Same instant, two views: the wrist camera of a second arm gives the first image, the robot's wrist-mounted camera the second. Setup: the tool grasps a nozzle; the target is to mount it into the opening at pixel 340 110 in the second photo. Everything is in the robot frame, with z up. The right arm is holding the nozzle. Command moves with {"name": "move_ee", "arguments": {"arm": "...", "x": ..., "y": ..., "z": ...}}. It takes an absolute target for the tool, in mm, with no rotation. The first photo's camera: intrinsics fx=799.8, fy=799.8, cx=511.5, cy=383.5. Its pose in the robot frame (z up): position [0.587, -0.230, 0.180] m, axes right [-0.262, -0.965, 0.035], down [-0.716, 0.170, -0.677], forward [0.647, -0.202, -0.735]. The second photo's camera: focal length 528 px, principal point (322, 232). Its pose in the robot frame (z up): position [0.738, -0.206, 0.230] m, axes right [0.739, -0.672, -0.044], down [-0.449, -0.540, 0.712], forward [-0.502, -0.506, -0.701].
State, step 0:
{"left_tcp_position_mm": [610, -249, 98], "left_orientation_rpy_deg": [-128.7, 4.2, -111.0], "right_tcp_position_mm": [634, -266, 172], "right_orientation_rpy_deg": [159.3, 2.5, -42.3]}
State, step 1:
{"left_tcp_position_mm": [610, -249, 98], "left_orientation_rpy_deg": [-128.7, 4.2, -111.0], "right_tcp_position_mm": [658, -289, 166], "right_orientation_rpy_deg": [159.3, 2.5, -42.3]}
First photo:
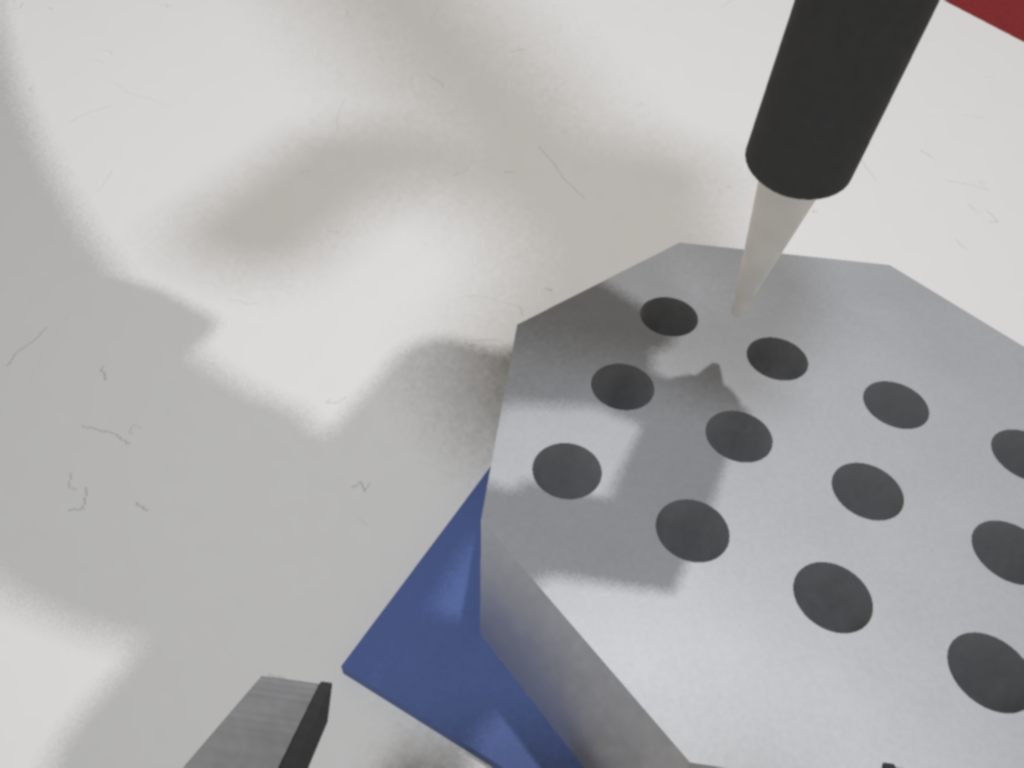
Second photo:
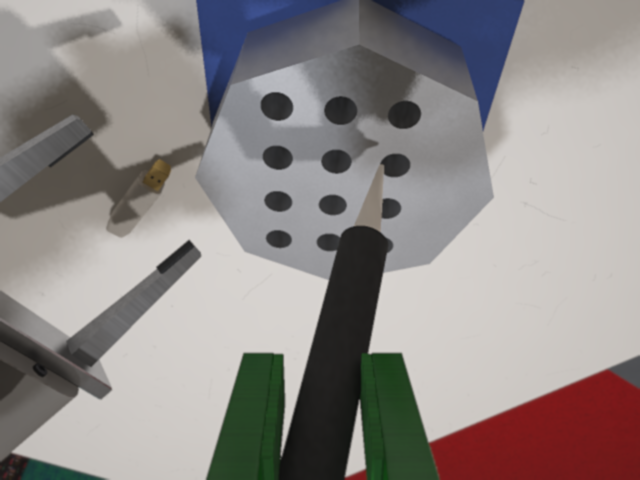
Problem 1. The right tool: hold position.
{"name": "move_ee", "arguments": {"arm": "right", "x": 658, "y": -289, "z": 166}}
